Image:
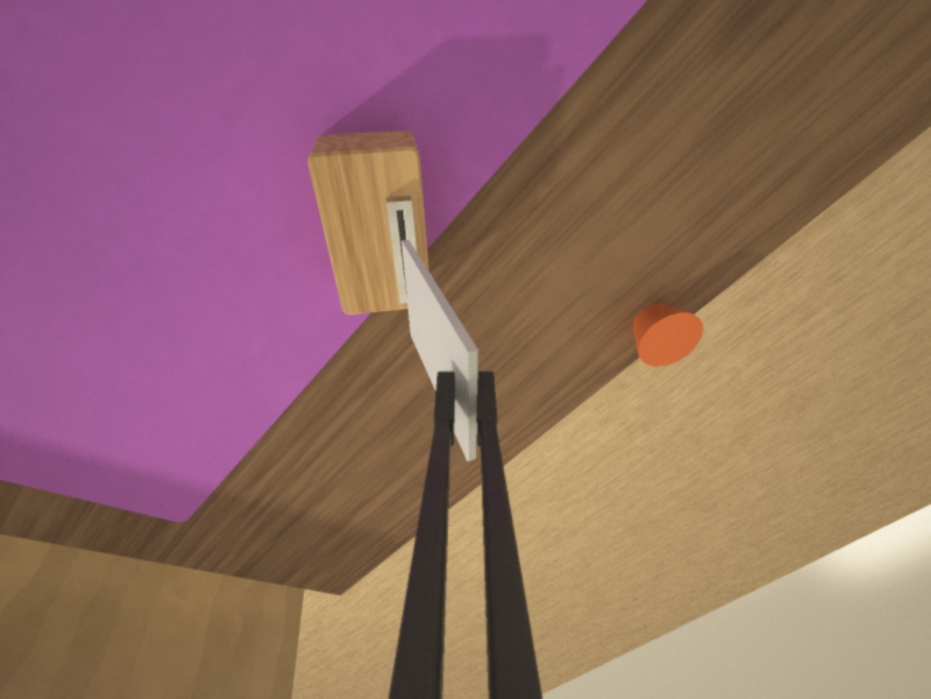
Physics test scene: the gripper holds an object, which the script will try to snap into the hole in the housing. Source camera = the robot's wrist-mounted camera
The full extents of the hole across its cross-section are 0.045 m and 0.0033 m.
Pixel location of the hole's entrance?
(405, 256)
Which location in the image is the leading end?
(409, 291)
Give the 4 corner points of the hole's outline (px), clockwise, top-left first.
(396, 210), (403, 210), (413, 295), (406, 296)
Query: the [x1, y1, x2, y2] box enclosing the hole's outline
[396, 210, 413, 296]
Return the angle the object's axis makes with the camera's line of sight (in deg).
32°
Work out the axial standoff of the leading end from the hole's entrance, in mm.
38 mm
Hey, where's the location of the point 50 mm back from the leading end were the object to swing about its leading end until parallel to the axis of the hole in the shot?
(420, 369)
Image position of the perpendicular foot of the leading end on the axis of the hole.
(410, 296)
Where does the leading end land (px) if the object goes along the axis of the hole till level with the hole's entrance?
(404, 250)
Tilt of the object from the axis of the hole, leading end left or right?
left
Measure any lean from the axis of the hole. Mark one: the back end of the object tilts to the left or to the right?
right
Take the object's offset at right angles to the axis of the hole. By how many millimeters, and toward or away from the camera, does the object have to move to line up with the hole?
3 mm away from the camera.
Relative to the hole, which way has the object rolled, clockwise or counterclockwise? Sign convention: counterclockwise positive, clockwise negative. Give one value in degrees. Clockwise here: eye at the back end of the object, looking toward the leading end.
-1
